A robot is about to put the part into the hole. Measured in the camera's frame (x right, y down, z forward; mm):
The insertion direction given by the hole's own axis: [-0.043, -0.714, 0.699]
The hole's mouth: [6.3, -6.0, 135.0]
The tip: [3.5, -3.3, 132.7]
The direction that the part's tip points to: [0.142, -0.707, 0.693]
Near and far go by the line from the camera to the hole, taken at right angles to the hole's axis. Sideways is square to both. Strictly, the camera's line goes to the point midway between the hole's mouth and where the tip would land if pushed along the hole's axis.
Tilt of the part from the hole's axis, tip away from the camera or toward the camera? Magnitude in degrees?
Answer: Away, 1°
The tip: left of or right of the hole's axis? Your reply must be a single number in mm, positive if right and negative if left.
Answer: -2.9
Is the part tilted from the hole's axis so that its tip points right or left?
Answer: Right
